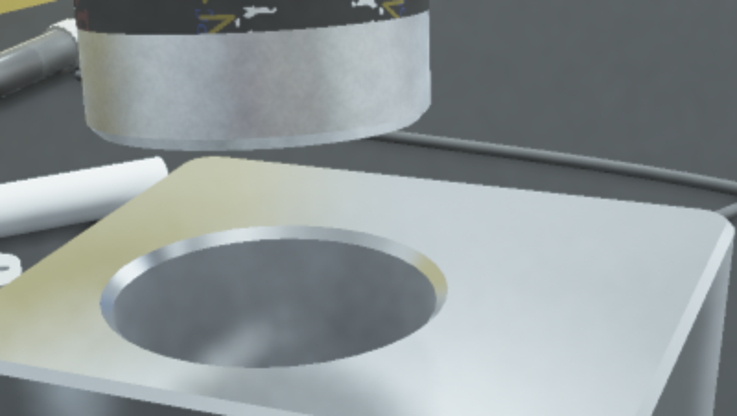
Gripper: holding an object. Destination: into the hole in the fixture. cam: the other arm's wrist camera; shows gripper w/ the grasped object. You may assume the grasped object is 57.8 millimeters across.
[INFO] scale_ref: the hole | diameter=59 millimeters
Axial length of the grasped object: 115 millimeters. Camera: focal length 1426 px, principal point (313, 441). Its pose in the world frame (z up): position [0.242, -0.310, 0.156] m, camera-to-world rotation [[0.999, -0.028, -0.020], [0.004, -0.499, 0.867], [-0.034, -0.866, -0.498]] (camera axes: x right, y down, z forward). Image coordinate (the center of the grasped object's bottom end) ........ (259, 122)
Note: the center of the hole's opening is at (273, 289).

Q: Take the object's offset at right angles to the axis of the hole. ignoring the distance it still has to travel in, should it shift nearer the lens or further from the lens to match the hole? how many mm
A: further from the lens, 2.3 mm
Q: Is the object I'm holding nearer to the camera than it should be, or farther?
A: It's nearer than it should be.
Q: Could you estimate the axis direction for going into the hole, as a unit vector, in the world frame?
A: [0.00, 0.00, -1.00]
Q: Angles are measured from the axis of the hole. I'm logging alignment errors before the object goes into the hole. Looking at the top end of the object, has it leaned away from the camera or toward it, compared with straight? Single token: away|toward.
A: away
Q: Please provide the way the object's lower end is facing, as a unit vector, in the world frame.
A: [0.01, -0.15, -0.99]
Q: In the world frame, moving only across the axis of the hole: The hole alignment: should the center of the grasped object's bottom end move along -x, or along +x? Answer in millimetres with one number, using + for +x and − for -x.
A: +0.9
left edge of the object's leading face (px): (100, 131)
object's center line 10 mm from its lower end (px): (255, 61)
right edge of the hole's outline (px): (435, 281)
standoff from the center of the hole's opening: 31.8 mm
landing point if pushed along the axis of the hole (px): (268, 294)
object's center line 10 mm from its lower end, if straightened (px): (255, 63)
